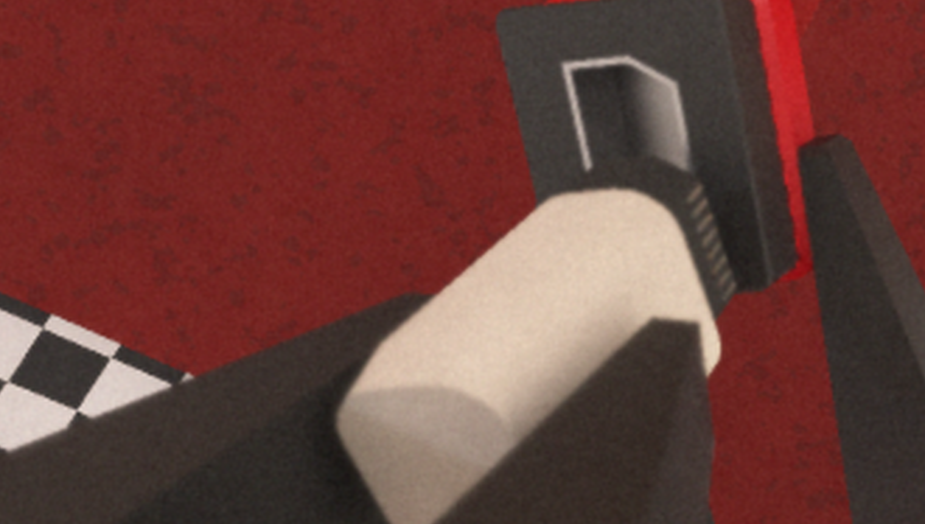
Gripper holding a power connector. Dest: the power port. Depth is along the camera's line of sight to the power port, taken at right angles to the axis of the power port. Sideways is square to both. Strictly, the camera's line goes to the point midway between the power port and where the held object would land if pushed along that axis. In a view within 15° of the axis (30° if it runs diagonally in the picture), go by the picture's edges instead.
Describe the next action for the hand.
Tilt the power connector's back end 14.1° up in the image and 10.5° closer to the camera, pivoting on its tip. Shift the power connector 9 mm up in the image and 2 mm farther from the camera. Then guide it straight in.
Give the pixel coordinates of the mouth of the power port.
(636, 154)
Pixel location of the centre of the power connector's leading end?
(675, 238)
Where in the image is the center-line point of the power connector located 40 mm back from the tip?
(465, 479)
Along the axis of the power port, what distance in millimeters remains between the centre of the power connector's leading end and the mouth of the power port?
6 mm
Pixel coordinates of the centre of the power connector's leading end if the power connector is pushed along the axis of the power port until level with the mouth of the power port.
(694, 228)
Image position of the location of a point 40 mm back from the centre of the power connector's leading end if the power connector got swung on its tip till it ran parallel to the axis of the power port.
(477, 335)
